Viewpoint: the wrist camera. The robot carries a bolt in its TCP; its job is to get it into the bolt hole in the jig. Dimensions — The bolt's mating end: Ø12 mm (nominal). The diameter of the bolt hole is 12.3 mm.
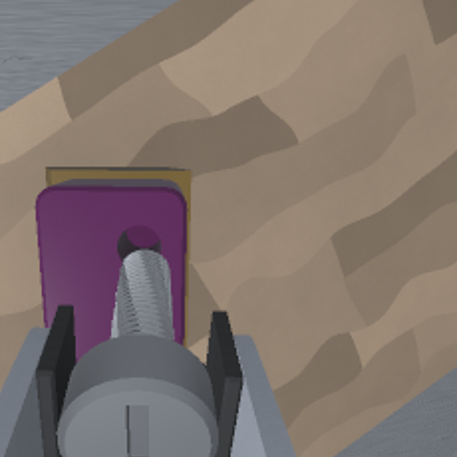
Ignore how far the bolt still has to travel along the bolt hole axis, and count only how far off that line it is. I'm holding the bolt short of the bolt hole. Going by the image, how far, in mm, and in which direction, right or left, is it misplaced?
2 mm, right
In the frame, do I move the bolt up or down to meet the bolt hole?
up
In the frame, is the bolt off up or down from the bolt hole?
down
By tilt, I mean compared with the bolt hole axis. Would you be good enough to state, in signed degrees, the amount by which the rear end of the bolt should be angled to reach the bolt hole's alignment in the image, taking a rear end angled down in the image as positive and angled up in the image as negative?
-12°
